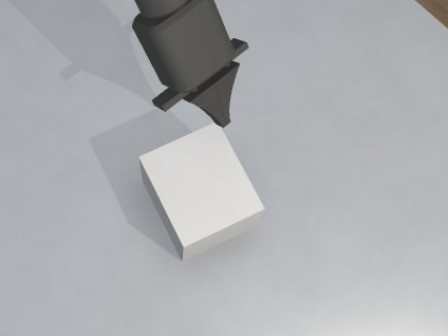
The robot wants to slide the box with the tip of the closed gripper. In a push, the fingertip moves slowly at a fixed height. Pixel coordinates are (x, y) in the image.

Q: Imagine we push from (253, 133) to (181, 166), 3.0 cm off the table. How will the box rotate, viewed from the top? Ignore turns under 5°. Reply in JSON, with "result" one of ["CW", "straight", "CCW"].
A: {"result": "CCW"}
